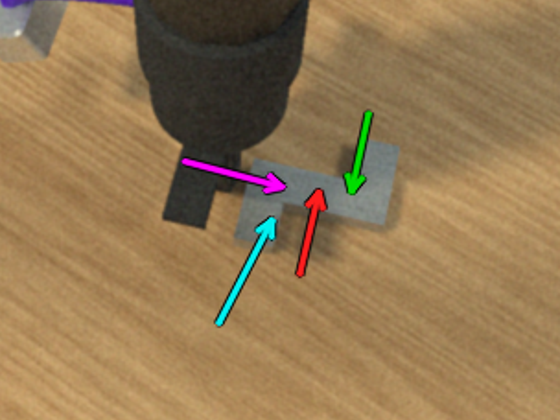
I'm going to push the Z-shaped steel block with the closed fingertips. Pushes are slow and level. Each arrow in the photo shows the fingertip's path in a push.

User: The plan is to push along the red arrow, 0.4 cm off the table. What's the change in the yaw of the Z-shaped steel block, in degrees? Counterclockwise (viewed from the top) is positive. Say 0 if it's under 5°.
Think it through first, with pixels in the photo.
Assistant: The push goes from (299, 274) to (318, 192).
In the photo, it goes mostly up.
The center of mass is at (317, 195).
The push's line passes through the center of mass.
Pushing up, through the center of mass, slides it with almost no turn.
Answer: 0
